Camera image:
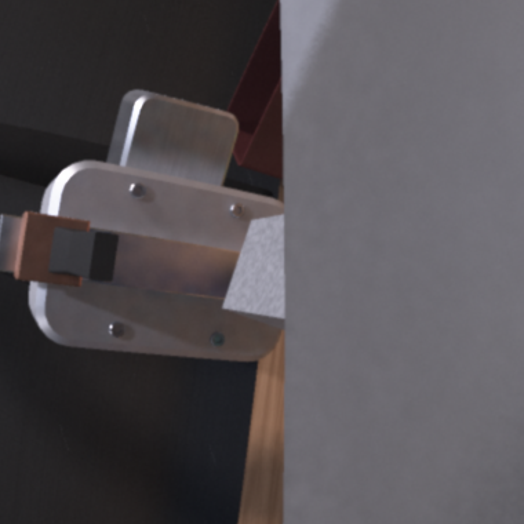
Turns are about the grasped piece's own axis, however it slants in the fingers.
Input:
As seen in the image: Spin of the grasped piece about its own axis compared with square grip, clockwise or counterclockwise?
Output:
clockwise
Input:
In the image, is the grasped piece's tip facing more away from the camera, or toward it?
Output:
away
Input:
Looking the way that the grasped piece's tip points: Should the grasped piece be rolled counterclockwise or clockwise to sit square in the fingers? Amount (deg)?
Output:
counterclockwise, 20°
